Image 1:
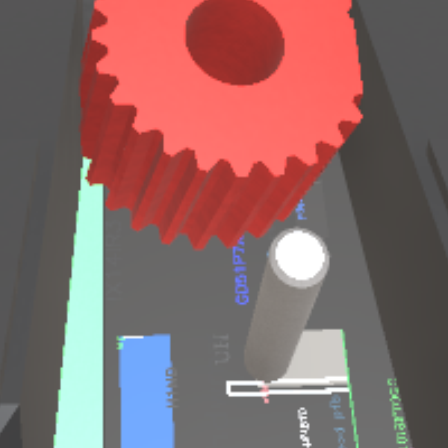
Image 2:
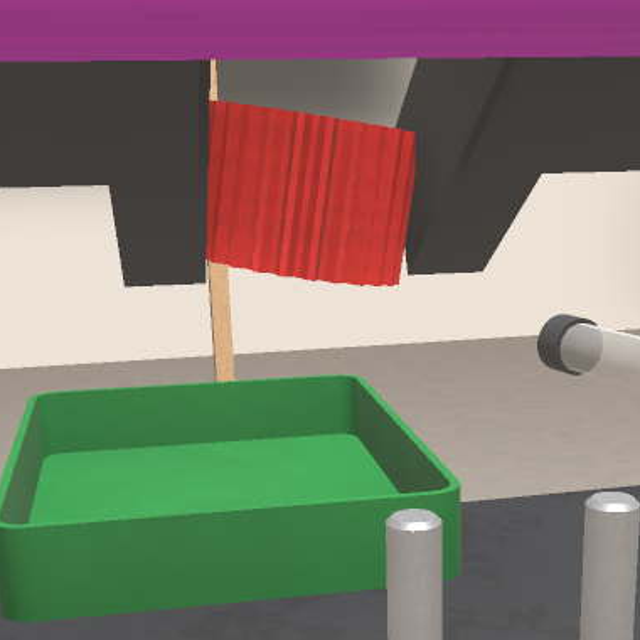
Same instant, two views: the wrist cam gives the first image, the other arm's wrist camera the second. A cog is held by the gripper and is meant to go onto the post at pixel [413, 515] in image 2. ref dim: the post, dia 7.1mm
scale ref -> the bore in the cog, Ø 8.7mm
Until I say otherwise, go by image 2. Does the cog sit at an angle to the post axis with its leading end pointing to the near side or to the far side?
near side
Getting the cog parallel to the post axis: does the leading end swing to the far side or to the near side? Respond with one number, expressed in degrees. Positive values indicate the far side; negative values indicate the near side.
2
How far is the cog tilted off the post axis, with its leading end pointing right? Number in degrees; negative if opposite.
-10
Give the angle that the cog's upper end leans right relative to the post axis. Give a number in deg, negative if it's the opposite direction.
10
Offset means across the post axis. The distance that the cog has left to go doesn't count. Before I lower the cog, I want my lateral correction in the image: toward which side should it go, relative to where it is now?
The right.
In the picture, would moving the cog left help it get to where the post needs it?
No
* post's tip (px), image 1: [299, 255]
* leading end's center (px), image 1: [195, 124]
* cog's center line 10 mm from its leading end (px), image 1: [217, 76]
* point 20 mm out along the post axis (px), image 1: [320, 190]
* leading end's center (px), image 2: [296, 268]
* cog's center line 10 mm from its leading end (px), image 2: [307, 179]
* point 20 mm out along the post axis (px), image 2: [412, 357]
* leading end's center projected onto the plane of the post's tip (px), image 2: [307, 517]
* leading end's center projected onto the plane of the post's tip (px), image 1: [188, 234]
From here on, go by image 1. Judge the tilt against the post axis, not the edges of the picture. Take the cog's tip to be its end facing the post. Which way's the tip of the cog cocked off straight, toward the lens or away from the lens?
Toward
